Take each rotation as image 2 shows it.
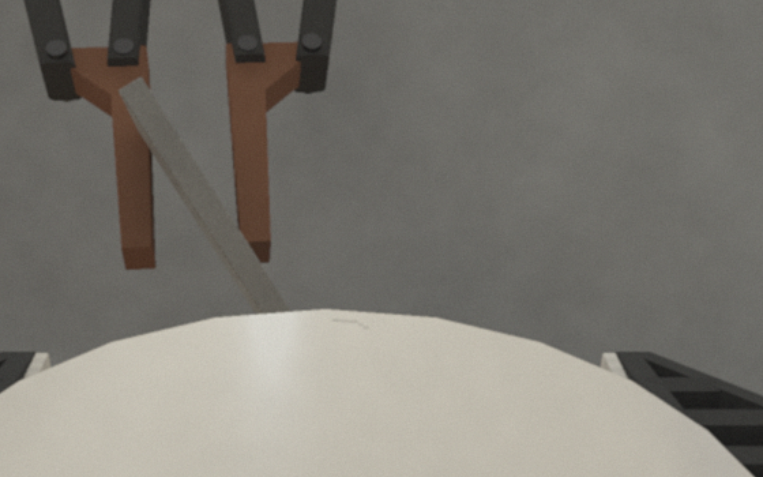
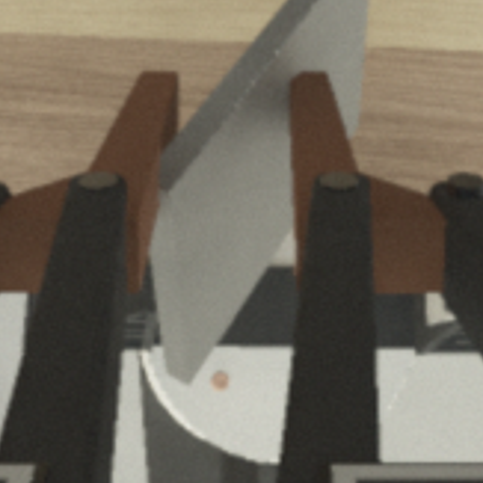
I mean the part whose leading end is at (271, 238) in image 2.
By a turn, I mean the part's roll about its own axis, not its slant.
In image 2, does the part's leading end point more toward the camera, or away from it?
Away
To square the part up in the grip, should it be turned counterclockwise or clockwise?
Counterclockwise
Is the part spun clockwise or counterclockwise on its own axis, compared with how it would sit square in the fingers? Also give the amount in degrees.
Clockwise, 29 deg
